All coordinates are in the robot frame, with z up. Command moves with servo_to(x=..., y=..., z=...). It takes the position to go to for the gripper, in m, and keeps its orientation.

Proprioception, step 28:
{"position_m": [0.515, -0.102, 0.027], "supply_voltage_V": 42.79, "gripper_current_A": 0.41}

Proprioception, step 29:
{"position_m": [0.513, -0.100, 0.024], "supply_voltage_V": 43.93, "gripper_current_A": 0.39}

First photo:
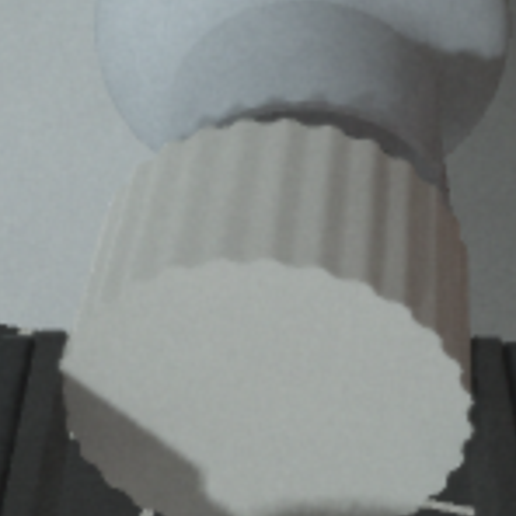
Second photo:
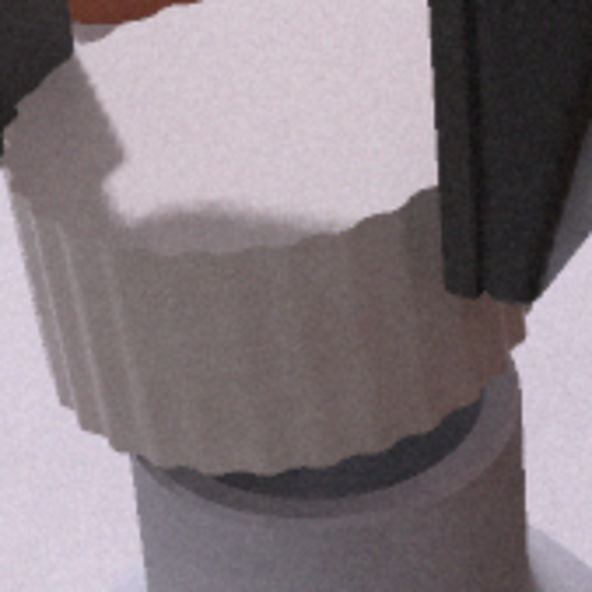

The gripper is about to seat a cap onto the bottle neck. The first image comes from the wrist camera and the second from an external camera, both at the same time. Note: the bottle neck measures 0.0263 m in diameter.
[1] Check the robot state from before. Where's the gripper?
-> [0.513, -0.100, 0.024]
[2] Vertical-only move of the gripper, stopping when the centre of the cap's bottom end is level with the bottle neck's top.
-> servo_to(x=0.513, y=-0.100, z=0.019)
